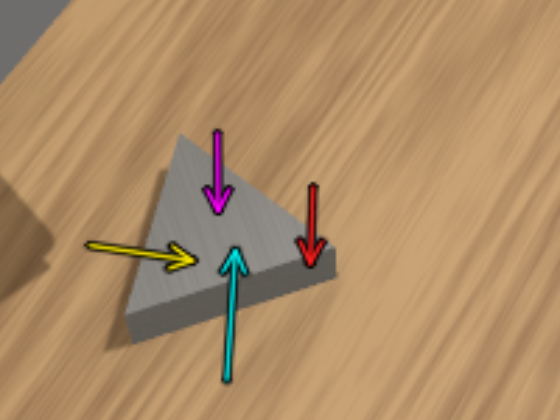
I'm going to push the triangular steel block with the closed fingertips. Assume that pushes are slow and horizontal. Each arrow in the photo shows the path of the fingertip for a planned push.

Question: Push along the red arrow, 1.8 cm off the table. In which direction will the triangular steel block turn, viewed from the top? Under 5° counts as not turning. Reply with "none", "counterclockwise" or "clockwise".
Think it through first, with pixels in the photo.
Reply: The push goes from (313, 186) to (310, 263).
In the photo, it goes mostly down.
The center of mass is at (216, 245). Projected to the push's height, it's at (214, 235).
The push's line passes right of the center of mass.
Pushing down, right of the center of mass, turns it clockwise.
Answer: clockwise
